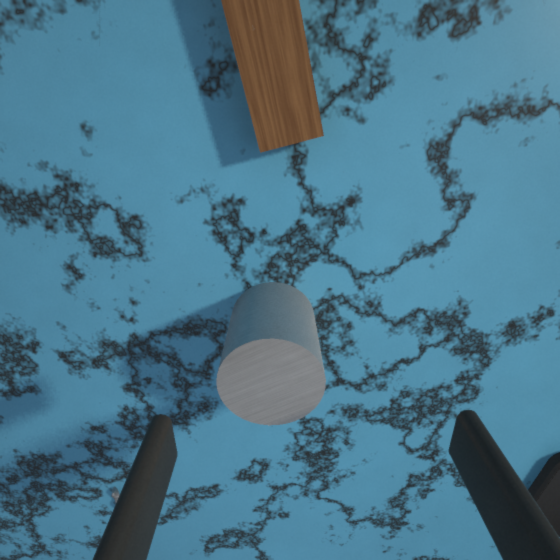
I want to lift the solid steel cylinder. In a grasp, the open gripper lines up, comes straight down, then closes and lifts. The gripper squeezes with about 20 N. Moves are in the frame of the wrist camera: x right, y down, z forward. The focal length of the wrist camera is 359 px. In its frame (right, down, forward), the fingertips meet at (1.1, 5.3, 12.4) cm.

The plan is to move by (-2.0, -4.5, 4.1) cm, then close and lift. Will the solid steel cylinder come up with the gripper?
No.

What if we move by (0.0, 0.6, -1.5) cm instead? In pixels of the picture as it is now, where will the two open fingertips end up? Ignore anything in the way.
(161, 476) and (474, 472)

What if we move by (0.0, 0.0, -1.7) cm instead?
(159, 458) and (477, 454)
